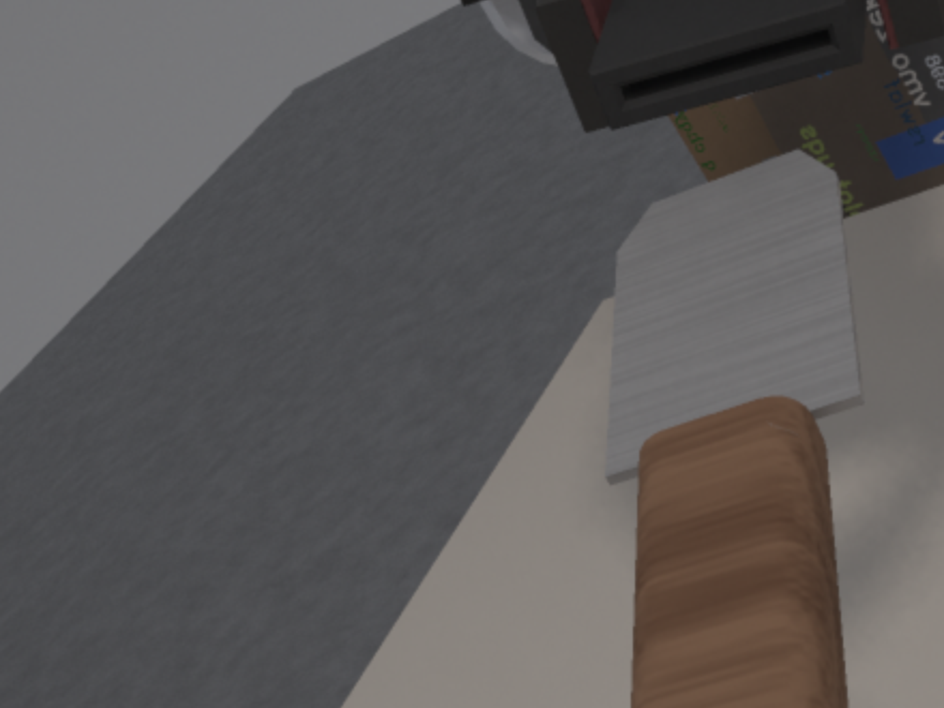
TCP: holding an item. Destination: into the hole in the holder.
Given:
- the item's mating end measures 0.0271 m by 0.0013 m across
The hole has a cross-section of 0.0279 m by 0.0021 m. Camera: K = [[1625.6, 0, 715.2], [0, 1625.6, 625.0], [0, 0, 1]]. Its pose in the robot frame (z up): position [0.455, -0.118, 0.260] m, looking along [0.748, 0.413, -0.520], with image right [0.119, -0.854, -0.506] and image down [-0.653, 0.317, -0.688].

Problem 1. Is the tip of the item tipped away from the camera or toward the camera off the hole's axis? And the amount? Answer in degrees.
Toward, 2.7°

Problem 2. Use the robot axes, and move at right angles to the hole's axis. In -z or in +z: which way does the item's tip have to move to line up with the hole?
+z

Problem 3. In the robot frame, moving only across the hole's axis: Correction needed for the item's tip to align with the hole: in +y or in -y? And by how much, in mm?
0 mm

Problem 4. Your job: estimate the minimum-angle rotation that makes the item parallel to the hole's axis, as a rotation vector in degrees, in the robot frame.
[0, 6, -3]

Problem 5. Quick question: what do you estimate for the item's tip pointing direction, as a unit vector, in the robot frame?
[0.99, 0.06, 0.16]

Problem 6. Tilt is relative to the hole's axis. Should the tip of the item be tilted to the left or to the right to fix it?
The tip should be tilted to the right.

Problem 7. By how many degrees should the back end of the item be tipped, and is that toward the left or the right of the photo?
6.5°, toward the left.

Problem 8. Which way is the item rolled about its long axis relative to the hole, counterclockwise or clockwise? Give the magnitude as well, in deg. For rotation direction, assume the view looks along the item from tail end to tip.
Counterclockwise, 4.2°

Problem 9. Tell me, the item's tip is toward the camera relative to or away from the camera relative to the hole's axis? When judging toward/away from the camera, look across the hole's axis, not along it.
Away
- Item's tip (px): (725, 178)
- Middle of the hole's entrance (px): (723, 68)
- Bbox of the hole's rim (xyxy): [618, 31, 832, 104]
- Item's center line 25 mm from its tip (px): (728, 306)
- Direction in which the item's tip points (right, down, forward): [-0.01, -0.74, 0.68]
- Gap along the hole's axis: 23 mm
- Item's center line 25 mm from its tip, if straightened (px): (704, 293)
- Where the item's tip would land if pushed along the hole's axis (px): (741, 91)
